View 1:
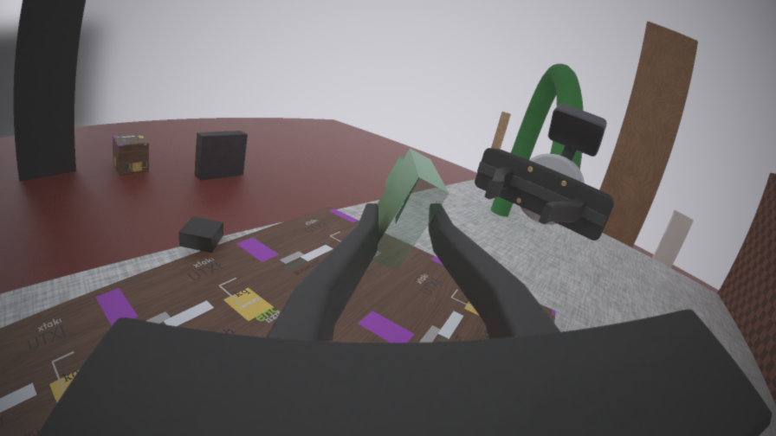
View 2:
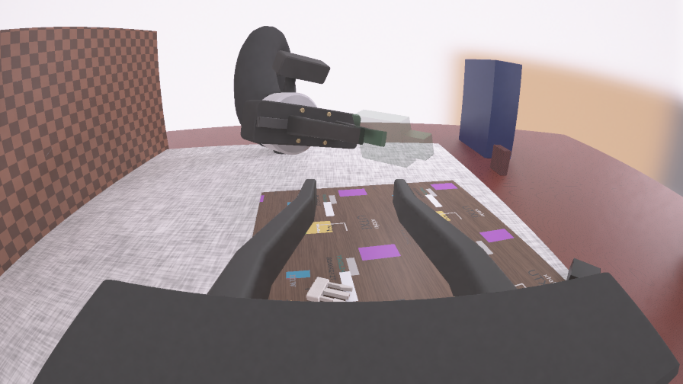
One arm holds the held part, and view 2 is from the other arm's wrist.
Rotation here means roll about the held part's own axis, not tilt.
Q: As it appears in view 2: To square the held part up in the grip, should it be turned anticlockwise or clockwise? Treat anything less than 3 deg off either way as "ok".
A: Clockwise
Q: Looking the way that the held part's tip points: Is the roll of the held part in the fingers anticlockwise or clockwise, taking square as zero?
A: Clockwise
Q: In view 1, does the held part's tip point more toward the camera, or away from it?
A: Away
